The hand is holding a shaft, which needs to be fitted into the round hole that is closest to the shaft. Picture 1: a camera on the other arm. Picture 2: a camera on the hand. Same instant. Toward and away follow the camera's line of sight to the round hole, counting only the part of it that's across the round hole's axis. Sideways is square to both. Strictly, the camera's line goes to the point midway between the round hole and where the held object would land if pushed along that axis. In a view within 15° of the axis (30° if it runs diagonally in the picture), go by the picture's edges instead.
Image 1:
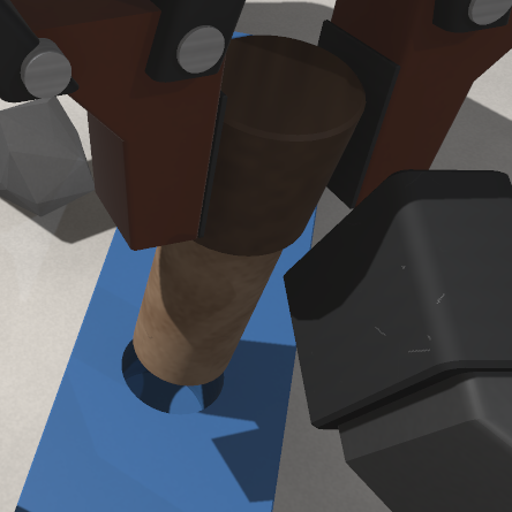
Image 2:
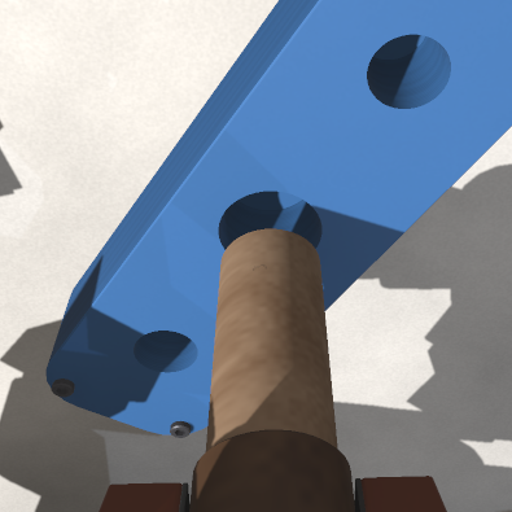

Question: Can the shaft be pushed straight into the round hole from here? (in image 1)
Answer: Yes. It's lined up and straight, so push it straight in.
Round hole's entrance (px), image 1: (172, 369)
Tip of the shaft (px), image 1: (181, 344)
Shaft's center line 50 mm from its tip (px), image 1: (263, 121)
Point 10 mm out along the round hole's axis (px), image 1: (183, 339)
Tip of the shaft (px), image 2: (270, 266)
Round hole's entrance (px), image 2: (270, 231)
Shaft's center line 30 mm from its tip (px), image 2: (271, 432)
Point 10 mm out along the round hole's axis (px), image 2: (270, 272)
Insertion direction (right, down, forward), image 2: [-0.03, -0.55, 0.84]
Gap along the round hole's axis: 8.5 mm
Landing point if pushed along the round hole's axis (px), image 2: (270, 231)
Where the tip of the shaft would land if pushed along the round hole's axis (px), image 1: (172, 369)
